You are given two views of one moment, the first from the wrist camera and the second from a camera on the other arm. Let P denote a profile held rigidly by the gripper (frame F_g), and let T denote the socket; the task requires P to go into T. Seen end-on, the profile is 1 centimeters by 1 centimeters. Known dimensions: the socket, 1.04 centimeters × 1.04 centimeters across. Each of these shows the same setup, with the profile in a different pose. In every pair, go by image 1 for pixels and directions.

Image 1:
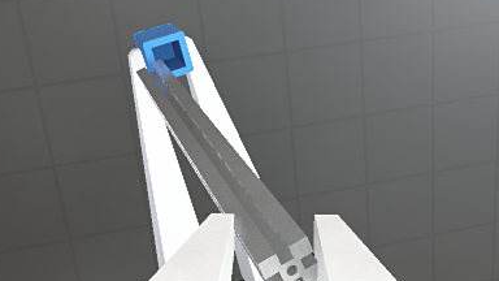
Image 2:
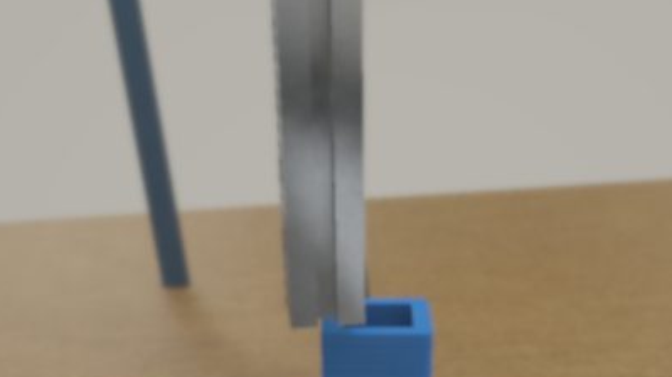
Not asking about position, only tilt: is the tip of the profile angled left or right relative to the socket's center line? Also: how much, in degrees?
0°
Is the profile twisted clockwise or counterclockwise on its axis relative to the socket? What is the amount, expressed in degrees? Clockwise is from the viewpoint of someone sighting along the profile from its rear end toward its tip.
Counterclockwise, 10°
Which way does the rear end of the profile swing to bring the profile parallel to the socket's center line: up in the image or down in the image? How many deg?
Up, 3°
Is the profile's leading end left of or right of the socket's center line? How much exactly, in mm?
Left, 6.1 mm
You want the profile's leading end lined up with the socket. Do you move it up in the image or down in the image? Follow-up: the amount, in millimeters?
Up, 6.4 mm
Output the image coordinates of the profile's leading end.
(154,77)
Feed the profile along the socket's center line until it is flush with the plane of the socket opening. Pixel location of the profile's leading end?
(153,75)
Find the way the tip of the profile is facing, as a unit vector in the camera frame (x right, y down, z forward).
[-0.34, -0.35, 0.87]

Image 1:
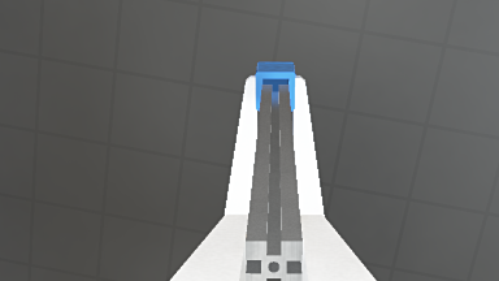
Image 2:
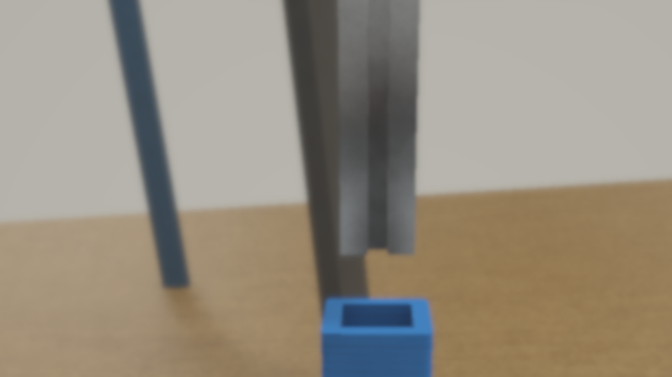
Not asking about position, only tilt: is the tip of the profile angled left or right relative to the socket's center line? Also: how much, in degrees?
0°
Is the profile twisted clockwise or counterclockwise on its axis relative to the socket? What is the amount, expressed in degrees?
0°
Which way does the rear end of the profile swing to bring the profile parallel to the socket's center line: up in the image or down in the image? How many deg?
0°
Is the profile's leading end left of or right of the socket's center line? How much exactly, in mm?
0.0 mm
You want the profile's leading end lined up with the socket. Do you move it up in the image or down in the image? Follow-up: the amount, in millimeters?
0.0 mm
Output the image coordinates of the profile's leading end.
(275,97)
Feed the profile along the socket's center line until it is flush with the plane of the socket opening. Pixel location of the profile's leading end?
(275,91)
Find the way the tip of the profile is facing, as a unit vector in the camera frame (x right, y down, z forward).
[0.01, -0.30, 0.95]

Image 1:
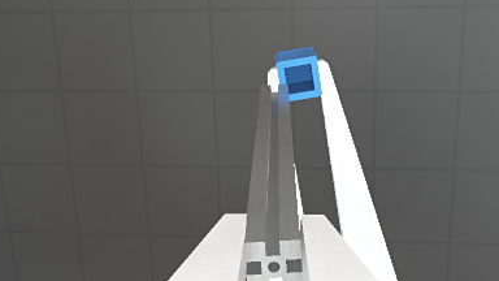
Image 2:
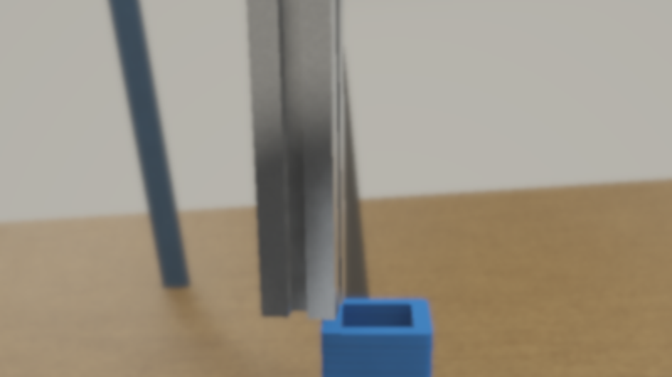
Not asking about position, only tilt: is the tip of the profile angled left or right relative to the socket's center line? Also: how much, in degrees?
0°
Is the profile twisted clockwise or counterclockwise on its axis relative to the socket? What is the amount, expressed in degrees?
Clockwise, 6°
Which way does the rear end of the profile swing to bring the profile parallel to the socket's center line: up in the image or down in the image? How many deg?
0°
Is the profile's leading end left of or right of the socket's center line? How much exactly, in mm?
Left, 9.1 mm
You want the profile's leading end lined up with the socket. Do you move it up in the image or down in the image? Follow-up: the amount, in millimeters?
Up, 6.4 mm
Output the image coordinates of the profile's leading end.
(275,97)
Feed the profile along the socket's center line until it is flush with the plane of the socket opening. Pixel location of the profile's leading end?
(275,95)
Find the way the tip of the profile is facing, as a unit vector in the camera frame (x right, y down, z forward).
[0.01, -0.30, 0.95]

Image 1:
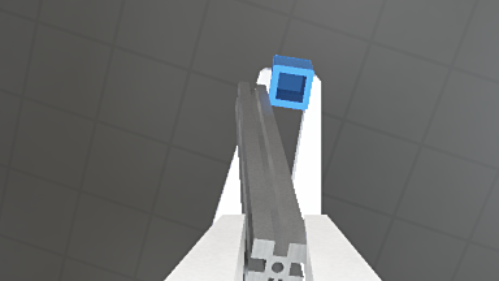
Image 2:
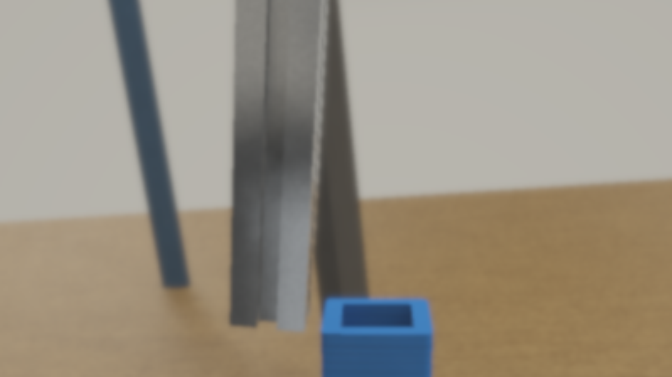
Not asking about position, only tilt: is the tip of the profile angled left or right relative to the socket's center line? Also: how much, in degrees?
Left, 4°
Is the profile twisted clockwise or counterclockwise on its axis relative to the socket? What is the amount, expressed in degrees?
Clockwise, 1°
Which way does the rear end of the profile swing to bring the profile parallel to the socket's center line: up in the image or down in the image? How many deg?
Up, 1°
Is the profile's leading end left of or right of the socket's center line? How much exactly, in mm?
Left, 15.2 mm
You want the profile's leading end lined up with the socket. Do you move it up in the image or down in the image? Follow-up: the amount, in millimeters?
Up, 2.8 mm
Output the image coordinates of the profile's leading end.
(250,95)
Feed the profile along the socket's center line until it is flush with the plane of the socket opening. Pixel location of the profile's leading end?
(250,95)
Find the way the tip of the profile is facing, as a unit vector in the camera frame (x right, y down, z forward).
[-0.07, -0.30, 0.95]

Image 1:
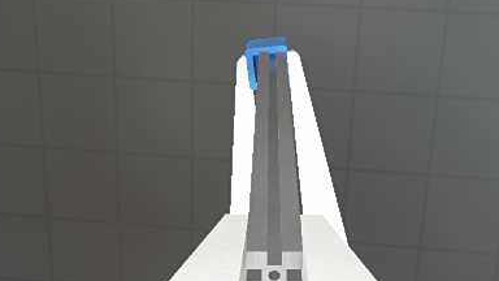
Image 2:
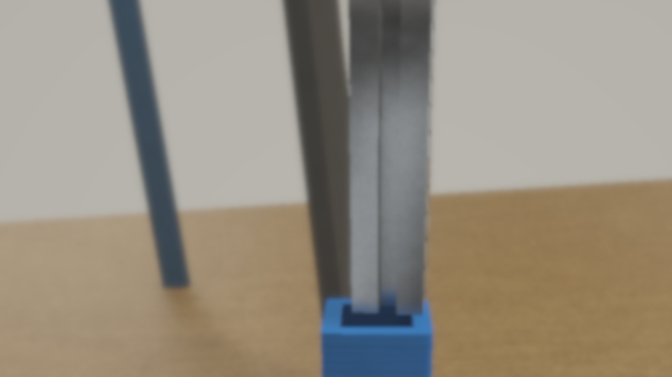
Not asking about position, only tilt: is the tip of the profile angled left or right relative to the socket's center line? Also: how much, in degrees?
0°
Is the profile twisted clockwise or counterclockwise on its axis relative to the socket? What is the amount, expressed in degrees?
Clockwise, 7°
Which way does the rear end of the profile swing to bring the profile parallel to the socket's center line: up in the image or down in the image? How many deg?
Up, 6°
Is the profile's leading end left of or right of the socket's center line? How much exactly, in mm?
Right, 1.8 mm
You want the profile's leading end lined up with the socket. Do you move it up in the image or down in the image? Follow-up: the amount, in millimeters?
Down, 1.5 mm
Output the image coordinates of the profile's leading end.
(272,64)
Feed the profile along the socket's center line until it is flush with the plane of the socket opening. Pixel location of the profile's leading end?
(272,63)
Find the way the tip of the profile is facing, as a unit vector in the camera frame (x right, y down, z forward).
[0.00, -0.40, 0.92]
